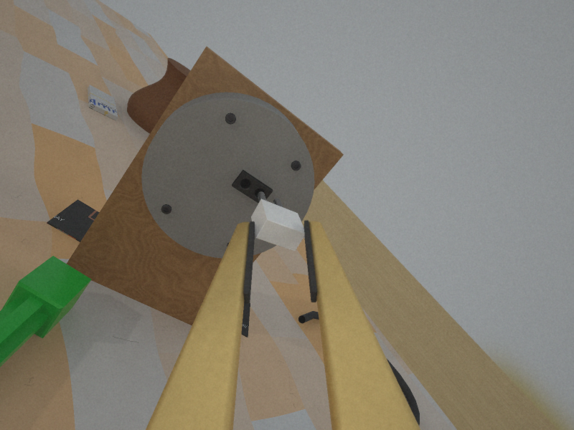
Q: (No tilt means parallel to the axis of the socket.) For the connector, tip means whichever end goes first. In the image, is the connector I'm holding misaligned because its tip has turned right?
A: No
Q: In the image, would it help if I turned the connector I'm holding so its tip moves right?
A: Yes
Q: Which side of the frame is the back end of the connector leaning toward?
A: Right
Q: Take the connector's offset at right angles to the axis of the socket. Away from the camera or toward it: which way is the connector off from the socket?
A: away
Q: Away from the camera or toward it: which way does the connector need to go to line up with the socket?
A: toward
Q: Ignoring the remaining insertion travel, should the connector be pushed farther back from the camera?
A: No.
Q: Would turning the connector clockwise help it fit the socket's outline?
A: Yes.
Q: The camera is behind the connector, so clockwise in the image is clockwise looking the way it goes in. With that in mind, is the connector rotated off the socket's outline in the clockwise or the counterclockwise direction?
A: It's rotated off in the counterclockwise direction.
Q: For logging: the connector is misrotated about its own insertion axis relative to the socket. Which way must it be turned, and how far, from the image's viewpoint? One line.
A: clockwise 9.8 degrees
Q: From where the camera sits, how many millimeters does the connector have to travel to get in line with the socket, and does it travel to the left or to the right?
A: 6.4 mm, to the left
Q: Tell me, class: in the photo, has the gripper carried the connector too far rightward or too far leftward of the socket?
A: It has carried it too far rightward.
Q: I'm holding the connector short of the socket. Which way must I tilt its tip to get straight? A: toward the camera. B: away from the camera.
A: B
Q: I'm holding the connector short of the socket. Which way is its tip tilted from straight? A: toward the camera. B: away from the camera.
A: A
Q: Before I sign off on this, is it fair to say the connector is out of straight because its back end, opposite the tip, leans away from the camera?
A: Yes
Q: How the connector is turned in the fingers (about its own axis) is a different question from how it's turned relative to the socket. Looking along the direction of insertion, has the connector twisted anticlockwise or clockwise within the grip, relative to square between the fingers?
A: clockwise
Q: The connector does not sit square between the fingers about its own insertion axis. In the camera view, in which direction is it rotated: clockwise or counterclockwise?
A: Clockwise
